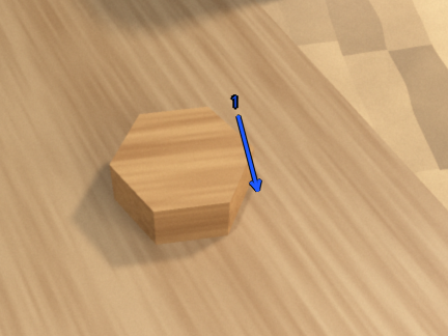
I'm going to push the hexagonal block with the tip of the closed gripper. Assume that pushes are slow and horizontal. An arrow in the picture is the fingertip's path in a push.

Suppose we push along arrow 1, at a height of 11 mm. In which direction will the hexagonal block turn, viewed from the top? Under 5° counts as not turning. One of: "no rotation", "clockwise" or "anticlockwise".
clockwise
